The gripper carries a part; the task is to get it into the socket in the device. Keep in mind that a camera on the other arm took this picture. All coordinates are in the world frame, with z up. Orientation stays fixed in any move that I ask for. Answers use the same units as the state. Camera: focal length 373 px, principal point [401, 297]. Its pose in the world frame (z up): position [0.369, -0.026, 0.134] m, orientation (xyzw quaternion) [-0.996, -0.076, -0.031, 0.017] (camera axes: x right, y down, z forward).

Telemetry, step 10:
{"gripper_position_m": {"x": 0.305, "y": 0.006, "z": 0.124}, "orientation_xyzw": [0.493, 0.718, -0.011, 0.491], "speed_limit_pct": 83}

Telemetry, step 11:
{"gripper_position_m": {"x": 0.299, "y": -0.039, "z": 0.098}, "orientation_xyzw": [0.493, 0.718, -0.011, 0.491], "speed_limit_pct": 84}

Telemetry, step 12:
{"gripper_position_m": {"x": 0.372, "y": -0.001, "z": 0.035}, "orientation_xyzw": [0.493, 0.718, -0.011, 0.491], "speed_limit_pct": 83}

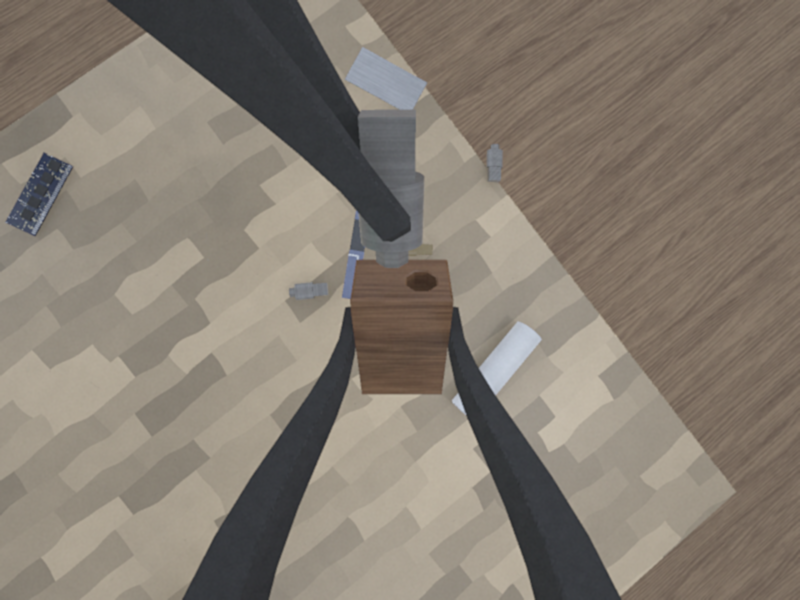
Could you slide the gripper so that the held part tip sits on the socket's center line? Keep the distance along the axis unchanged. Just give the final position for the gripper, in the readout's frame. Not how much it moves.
{"x": 0.381, "y": 0.002, "z": 0.034}
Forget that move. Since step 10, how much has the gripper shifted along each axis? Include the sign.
{"x": 0.067, "y": -0.007, "z": -0.089}
